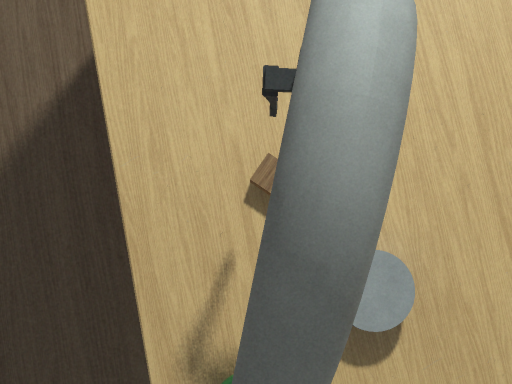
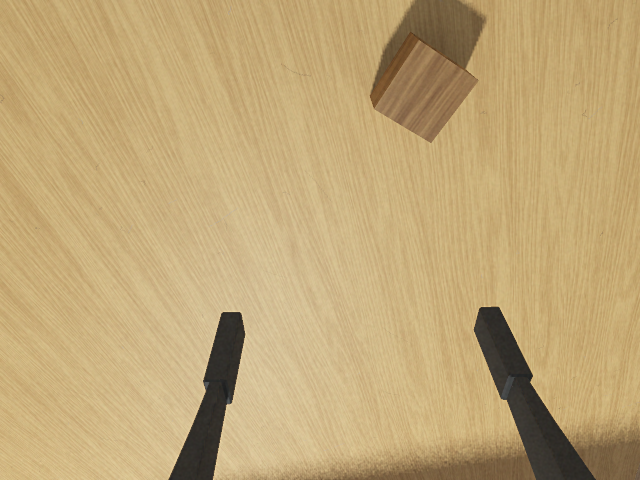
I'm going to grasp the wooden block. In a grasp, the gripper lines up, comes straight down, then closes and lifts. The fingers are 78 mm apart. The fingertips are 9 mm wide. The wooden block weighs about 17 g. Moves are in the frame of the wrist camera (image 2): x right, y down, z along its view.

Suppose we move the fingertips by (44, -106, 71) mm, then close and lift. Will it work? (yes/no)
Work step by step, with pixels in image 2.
Open fingertips: (355, 86) and (510, 81)
Their height above the table: 8 mm
Way in: clear.
The fingers overlap it by 14 mm from their tips.
Width at the pads: 44 mm
Once gripped, the pads press on it about 15° from head-on.
Weight: about 17 g
Center of mass: (420, 88), 1 mm horizontally from the middle of where it's gripped
The pads can hold that.
Answer: yes

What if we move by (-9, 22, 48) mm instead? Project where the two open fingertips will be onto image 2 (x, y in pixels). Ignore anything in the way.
(243, 351) and (416, 348)

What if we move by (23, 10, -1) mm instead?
(311, 354) and (545, 349)

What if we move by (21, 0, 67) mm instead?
(309, 296) and (467, 293)

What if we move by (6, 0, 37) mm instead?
(273, 306) and (457, 302)

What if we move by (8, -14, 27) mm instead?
(274, 275) and (470, 270)

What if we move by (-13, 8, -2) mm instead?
(201, 348) and (437, 344)

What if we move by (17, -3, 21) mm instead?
(298, 305) and (501, 300)
